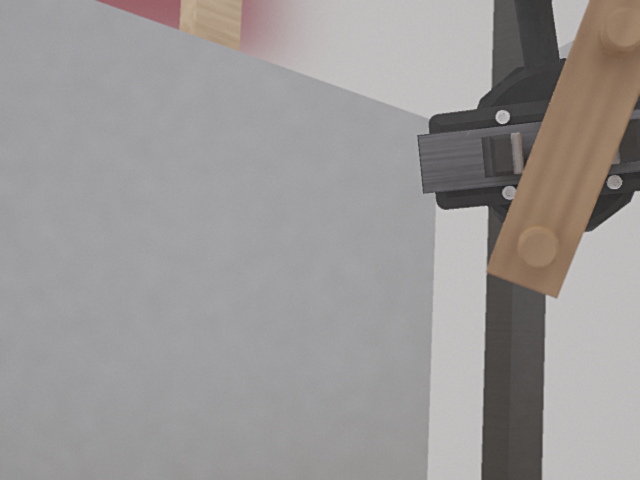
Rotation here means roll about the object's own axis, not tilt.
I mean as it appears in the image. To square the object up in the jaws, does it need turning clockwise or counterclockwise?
Counterclockwise
